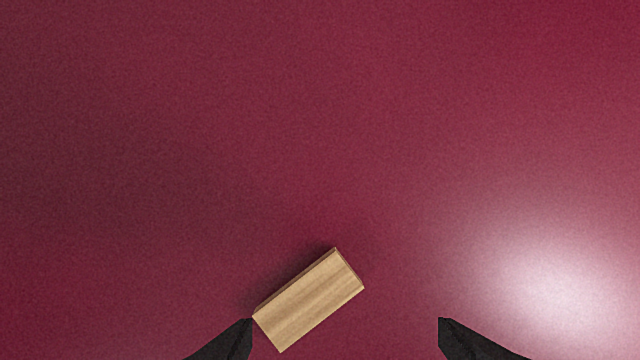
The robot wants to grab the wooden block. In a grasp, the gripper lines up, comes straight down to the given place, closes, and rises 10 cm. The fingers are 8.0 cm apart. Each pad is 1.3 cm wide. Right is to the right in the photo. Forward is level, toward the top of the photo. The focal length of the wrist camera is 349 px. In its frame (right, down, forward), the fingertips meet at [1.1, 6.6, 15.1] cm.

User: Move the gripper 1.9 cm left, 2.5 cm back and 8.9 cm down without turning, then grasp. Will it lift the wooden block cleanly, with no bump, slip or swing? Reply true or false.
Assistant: true

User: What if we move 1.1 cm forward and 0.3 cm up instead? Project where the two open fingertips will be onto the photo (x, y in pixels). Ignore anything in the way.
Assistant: [251, 310] and [440, 309]

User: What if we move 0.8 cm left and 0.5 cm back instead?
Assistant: [234, 344] and [419, 344]

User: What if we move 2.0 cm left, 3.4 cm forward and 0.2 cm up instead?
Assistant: [204, 255] and [392, 254]
